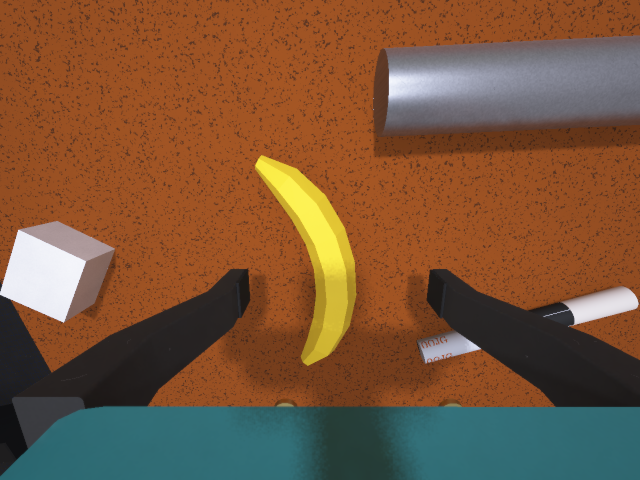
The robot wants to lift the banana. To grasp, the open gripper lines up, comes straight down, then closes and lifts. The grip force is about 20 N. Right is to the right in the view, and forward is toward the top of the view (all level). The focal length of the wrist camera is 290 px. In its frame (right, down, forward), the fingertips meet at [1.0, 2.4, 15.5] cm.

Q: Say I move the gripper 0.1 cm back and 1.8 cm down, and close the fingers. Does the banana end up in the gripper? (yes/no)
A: no

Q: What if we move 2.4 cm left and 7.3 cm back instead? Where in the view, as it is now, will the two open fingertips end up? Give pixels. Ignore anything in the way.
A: [216, 397] and [375, 397]

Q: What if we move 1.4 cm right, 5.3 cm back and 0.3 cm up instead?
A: [278, 372] and [444, 372]

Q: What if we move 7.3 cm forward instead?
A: [239, 140] and [442, 141]

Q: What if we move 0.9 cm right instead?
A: [266, 284] and [445, 284]
